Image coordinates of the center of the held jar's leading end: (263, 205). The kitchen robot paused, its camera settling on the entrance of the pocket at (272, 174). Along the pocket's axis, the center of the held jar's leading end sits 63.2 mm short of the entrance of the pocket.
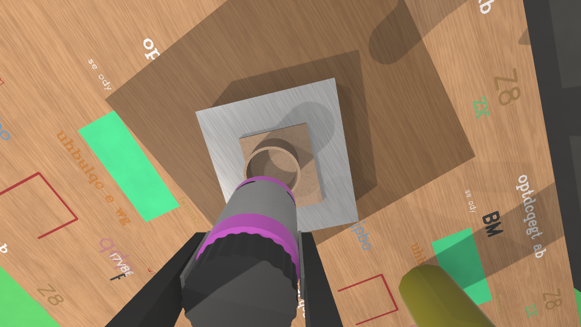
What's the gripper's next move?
It's lined up and straight, so slide it straight in.
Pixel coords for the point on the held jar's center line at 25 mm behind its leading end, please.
(258, 227)
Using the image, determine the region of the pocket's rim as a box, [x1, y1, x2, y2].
[246, 149, 297, 197]
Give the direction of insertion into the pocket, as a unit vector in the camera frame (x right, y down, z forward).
[0.00, -0.28, 0.96]
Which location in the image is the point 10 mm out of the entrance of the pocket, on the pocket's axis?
(271, 178)
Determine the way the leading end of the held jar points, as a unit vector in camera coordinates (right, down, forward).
[0.00, -0.28, 0.96]
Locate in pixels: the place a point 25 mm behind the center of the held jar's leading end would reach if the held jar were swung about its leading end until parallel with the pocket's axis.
(258, 227)
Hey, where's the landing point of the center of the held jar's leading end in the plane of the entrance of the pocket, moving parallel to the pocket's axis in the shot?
(271, 173)
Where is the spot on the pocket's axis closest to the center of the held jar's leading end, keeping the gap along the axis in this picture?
(264, 206)
